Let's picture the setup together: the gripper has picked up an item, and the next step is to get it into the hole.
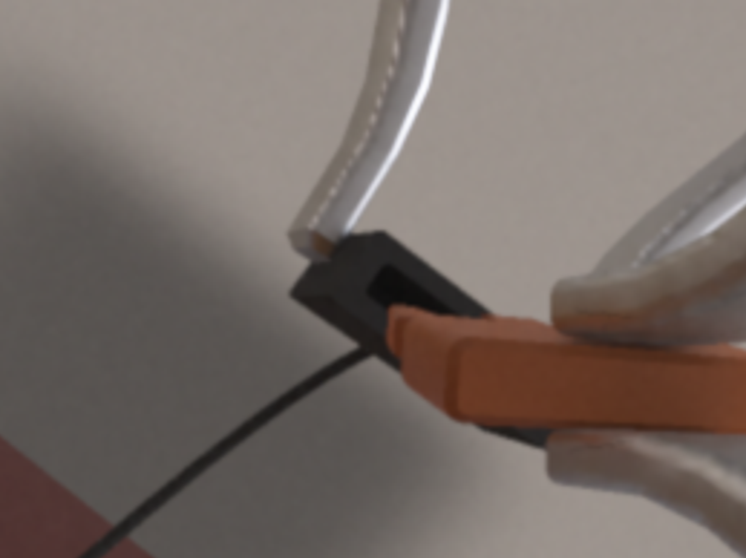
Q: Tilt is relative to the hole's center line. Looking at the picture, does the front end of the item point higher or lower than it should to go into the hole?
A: higher
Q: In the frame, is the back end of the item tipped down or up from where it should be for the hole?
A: down
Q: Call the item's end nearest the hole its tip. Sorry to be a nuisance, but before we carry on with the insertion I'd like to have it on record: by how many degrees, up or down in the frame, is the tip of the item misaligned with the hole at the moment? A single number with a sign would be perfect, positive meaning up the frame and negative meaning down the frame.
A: +5°
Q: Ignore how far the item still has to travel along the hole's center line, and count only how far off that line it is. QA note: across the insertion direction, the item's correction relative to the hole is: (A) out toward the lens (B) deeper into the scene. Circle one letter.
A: B
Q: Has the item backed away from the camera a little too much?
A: No
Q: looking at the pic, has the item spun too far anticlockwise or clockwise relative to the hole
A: anticlockwise
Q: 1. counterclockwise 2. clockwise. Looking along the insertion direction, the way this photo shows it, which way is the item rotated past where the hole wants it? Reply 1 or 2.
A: 1
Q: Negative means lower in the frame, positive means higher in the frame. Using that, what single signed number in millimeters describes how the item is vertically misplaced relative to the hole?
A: +2.1 mm
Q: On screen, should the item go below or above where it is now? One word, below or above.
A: below
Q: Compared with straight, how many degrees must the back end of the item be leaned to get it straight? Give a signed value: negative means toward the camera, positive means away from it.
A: +3°
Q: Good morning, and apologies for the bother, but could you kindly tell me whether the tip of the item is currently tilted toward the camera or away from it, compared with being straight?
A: Away
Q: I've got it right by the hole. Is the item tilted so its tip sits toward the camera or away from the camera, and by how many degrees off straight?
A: Tip away from the camera, 3°
